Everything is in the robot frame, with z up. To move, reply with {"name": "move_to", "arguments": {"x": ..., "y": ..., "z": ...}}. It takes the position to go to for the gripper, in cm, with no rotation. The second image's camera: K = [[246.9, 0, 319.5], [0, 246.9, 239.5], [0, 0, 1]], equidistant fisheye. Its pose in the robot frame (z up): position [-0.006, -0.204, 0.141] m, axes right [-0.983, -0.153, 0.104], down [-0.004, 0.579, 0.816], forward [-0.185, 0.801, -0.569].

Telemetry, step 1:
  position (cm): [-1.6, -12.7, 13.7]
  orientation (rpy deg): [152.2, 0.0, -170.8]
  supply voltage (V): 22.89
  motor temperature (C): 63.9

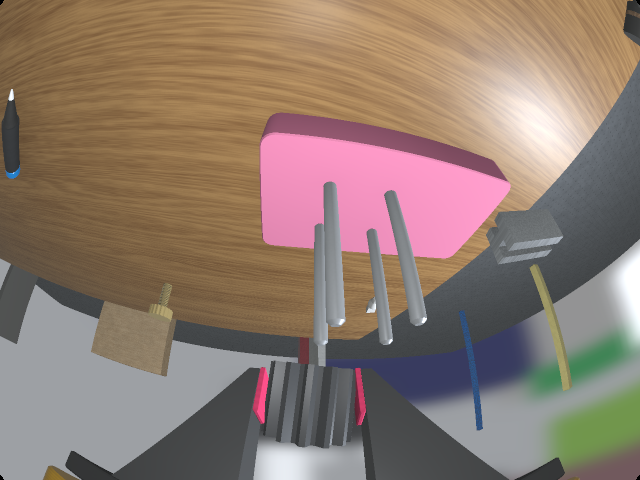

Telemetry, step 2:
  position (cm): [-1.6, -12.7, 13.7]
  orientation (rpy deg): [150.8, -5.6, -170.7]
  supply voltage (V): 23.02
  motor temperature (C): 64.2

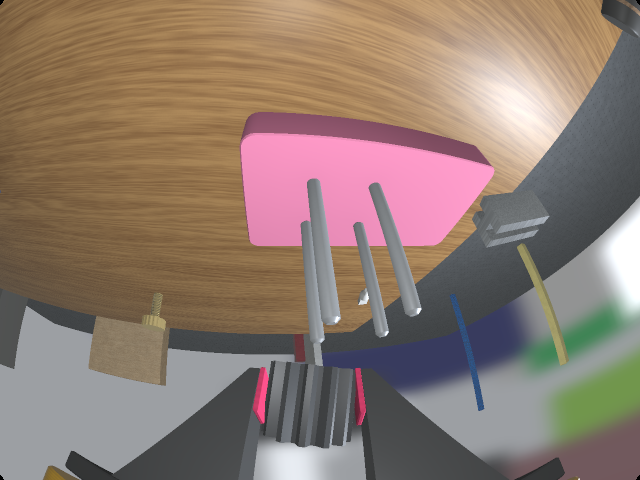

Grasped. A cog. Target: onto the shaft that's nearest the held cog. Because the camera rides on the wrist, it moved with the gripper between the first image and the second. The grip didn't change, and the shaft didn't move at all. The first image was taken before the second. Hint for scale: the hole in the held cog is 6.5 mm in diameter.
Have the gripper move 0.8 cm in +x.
{"name": "move_to", "arguments": {"x": -0.8, "y": -12.7, "z": 13.7}}
